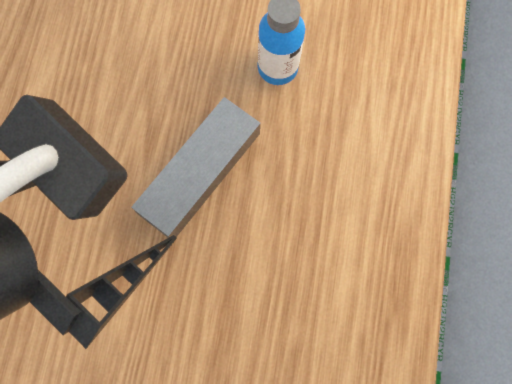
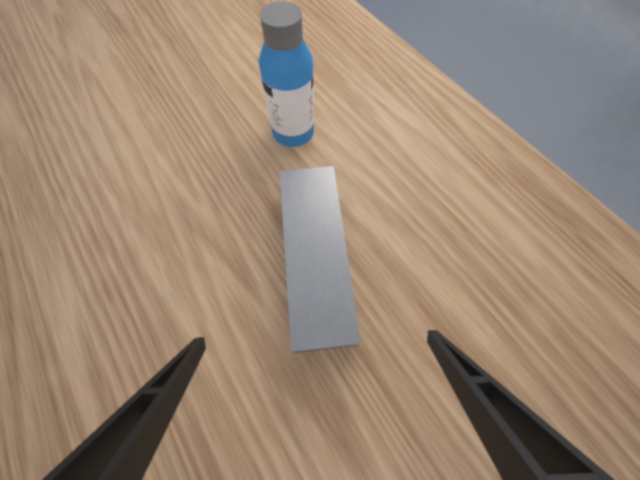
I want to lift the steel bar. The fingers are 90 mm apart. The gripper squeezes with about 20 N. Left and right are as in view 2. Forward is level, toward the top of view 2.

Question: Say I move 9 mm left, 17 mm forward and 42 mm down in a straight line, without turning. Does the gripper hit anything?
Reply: No.
